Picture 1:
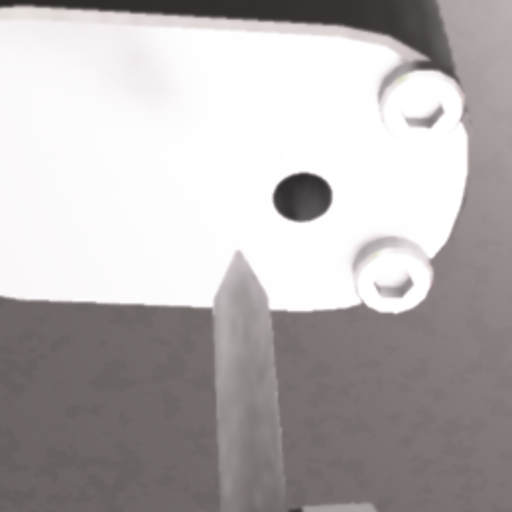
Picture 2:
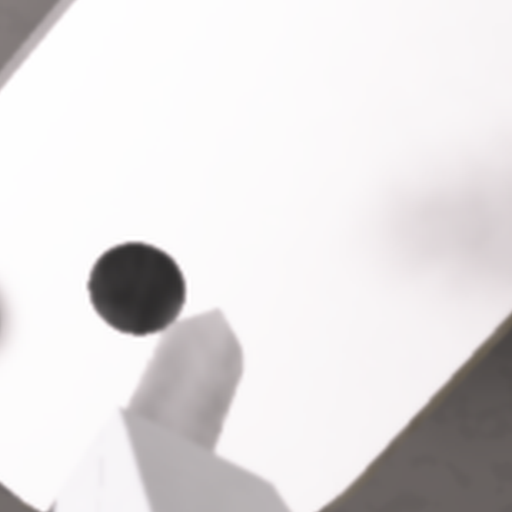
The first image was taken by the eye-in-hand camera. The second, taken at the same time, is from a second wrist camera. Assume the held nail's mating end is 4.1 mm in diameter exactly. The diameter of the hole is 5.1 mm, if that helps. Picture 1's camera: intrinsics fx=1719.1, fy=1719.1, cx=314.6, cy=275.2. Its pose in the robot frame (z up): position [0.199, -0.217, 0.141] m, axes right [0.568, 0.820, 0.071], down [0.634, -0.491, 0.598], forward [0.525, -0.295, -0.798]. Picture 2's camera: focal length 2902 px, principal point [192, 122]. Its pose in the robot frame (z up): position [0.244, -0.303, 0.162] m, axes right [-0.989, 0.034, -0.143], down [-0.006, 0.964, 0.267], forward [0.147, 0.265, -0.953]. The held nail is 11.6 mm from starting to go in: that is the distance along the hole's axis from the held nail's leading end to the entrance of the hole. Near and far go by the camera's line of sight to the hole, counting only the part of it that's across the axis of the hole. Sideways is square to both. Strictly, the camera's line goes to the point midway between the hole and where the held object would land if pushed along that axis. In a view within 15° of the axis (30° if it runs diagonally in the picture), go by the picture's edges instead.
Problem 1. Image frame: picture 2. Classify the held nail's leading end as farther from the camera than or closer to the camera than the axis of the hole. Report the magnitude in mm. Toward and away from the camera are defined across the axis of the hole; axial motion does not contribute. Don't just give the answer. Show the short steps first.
Picture 2: tip at [217, 313], hole at [136, 288]
Picture 1: tip at [238, 251], hole at [302, 197]
Let g be the gap along the axis, d the offset away from picture 2's camera, and s the offset to the right in picture 2
s ≈ 4.1 mm
In picture 2 it looks -0.6 mm out along the axis: 0.36 g + 0.93 d - 0.04 s = -0.6
In picture 1 it looks 3.5 mm out along the axis: 0.56 g - 0.06 d - 0.82 s = 3.5
Solving: g = 11.7 mm, d = -5.0 mm
So: 5.0 mm closer
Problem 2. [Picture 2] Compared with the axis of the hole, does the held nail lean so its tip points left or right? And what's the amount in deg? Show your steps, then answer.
Tip at [217, 313]
10 mm back along its center line: [186, 390]
If it were straight, that would be at [186, 390]
The difference has a component of 0.0 px left
At about 23.27 px/mm, that's 0.0 / 23.27 = 0.0 mm
Its back end leans asin(0.0 / 10) = 0° that way
So: 0 degrees
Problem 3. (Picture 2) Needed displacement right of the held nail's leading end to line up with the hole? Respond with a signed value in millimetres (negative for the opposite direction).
-4.1
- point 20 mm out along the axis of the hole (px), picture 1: [320, 352]
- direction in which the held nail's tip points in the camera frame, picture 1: [-0.07, -0.60, 0.80]
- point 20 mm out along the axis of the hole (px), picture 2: [63, 434]
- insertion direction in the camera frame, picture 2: [0.14, -0.27, 0.95]
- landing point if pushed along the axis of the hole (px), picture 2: [249, 238]
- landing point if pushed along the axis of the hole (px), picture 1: [233, 167]
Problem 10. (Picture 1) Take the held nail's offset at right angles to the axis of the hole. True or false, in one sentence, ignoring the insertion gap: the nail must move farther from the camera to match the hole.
True, it must move farther from the camera.
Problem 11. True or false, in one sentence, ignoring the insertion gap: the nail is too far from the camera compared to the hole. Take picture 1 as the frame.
False, it is not too far from the camera.
